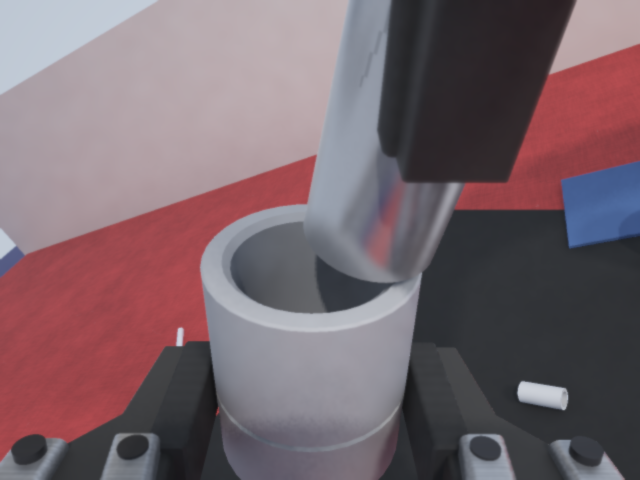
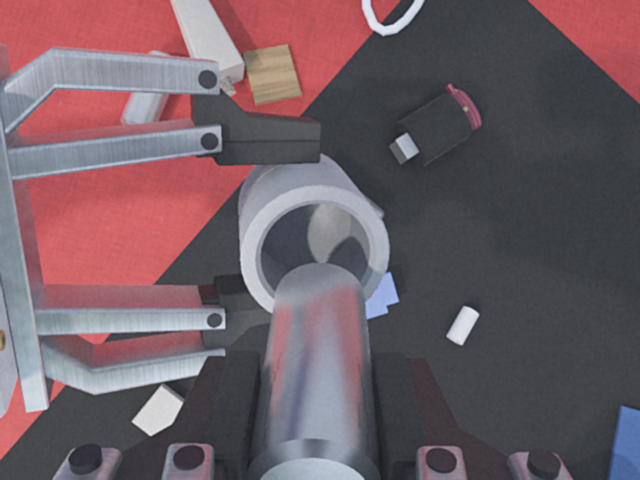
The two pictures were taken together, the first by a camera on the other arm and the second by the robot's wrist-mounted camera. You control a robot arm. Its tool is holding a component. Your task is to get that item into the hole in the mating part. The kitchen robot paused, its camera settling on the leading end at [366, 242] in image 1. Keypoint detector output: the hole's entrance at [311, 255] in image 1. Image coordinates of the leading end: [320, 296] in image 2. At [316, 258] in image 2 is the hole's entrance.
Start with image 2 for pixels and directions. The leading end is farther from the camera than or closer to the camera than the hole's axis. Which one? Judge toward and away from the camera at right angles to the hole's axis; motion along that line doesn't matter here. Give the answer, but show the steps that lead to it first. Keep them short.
Image 2: leading end at [320, 296], hole at [316, 258]
Image 1: leading end at [366, 242], hole at [311, 255]
Let g be the gap along the axis, d the offset away from image 2's camera, and s the offset to the right in image 2
s ≈ -2.4 mm
In image 2 it looks 9.1 mm out along the axis: 0.42 g + 0.91 d + 0.02 s = 9.1
In image 1 it looks 2.4 mm out along the axis: 0.83 g + 0.2 d + 0.52 s = 2.4
Solving: g = 2.2 mm, d = 9.0 mm
So: farther
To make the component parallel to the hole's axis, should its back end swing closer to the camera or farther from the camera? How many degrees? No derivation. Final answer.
closer, 5 degrees
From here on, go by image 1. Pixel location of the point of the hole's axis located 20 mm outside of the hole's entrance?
[312, 145]
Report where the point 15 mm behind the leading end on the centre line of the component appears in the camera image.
[389, 170]
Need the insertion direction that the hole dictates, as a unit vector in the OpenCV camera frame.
[-0.02, 0.84, 0.54]
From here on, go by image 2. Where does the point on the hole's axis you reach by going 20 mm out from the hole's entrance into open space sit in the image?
[330, 295]
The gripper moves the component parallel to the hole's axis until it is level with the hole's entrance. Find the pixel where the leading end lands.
[318, 292]
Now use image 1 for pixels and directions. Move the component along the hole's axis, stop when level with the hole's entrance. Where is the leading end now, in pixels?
[365, 253]
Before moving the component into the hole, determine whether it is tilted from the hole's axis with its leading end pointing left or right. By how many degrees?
left, 10 degrees
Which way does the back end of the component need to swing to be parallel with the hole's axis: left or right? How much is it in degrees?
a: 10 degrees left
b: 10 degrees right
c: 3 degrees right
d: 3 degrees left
a
